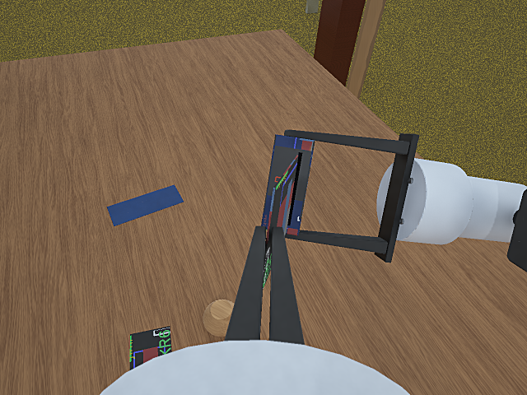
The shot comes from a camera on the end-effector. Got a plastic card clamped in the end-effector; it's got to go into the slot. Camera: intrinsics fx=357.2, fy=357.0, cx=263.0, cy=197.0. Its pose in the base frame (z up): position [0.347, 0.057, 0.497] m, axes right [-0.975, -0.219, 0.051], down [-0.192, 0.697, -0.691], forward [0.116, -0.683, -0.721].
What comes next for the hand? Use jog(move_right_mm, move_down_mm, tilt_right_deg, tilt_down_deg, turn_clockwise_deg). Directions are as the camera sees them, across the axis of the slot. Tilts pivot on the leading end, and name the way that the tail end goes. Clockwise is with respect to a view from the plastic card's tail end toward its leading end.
jog(0.1, 0.2, 4, -8, 0)

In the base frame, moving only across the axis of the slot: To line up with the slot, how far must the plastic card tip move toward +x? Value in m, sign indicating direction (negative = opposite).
-0.0001

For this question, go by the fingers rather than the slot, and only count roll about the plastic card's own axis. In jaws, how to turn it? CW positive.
-5°

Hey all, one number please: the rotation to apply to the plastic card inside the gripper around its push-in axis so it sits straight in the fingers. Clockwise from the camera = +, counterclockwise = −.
-5°

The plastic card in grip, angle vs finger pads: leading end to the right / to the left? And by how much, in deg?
right, 10 deg

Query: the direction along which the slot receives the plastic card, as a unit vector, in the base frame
[0.00, -0.80, -0.60]

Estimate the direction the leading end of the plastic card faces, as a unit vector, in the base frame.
[-0.04, -0.88, -0.48]

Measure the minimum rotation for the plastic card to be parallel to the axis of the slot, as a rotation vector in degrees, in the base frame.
[8, -1, 2]

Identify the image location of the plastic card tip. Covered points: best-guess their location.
(291, 194)

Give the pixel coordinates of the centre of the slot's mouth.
(294, 189)

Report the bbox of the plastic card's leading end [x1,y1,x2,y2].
[285, 157, 298, 229]

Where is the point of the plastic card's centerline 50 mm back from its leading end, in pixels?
(279, 219)

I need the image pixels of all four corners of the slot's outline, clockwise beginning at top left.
(298, 152), (302, 152), (290, 225), (286, 225)

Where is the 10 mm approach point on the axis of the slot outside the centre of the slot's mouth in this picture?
(293, 191)

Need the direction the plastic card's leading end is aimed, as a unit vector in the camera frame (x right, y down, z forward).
[0.21, -0.27, 0.94]

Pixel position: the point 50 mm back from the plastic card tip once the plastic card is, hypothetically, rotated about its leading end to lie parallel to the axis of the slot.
(285, 207)

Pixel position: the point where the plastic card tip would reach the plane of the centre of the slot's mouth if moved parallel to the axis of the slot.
(294, 189)
